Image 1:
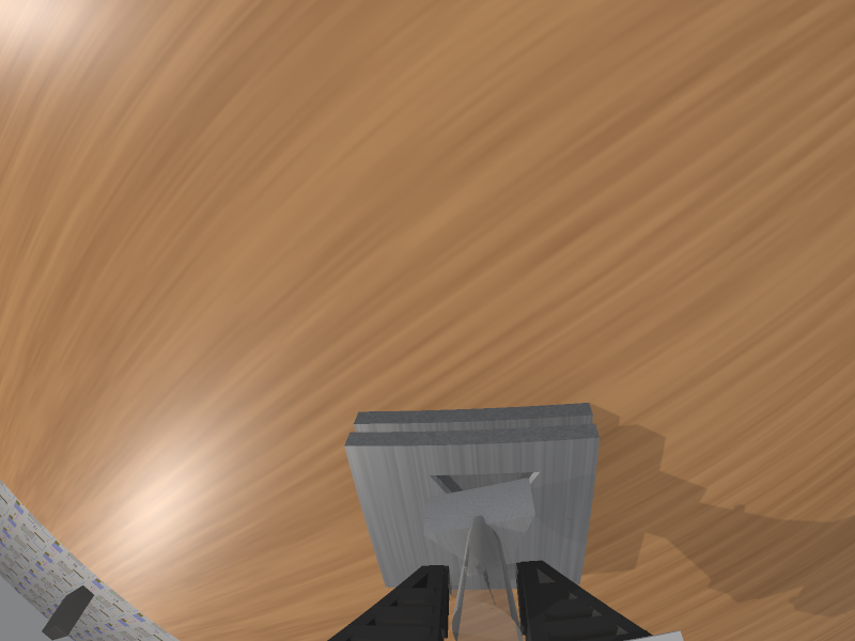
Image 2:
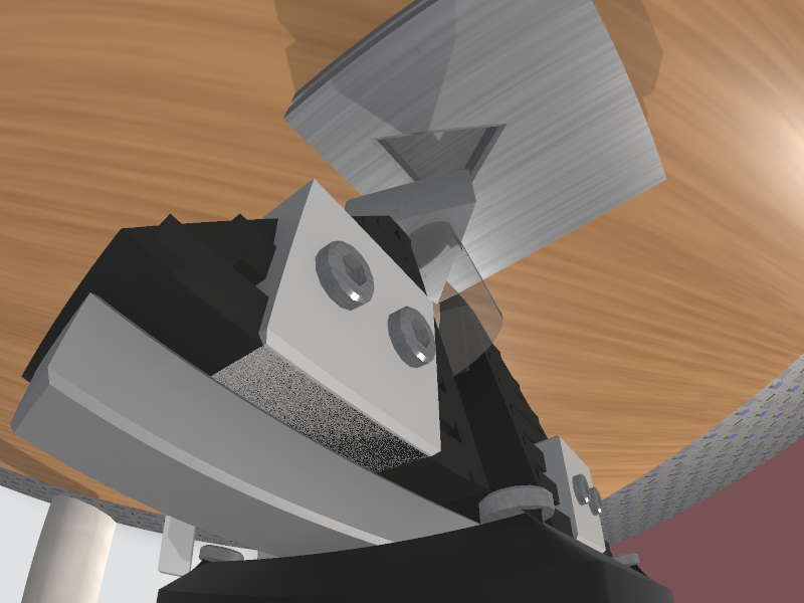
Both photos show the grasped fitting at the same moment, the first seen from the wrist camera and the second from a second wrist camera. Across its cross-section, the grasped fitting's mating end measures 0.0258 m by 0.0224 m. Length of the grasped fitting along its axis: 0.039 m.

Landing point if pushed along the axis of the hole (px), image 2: [412, 182]
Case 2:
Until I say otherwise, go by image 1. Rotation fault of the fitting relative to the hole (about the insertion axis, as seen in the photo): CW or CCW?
CCW
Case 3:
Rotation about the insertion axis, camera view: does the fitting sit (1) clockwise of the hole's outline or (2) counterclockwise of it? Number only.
2
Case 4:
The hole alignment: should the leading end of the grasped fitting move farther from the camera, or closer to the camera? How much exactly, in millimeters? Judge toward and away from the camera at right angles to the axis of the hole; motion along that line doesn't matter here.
Farther, 8 mm
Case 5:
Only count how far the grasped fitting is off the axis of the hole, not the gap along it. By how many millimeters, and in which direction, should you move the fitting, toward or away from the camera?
8 mm away from the camera
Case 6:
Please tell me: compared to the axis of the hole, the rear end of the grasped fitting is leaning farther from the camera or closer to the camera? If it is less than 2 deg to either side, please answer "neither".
neither
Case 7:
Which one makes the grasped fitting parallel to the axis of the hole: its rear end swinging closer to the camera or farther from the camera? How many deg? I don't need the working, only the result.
Farther, 1 deg
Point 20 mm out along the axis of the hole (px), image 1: [483, 550]
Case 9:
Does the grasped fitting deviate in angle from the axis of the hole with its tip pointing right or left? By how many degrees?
Left, 3 deg
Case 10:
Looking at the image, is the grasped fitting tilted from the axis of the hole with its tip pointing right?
No
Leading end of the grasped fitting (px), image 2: [416, 211]
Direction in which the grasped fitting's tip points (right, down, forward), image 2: [-0.01, -0.70, 0.71]
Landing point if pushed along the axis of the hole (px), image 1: [485, 476]
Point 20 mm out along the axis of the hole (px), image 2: [452, 214]
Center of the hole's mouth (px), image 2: [441, 164]
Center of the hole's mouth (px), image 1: [485, 496]
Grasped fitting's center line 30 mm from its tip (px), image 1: [487, 602]
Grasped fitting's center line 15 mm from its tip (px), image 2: [417, 255]
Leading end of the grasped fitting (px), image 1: [484, 507]
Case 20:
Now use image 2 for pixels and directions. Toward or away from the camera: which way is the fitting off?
Away from the camera
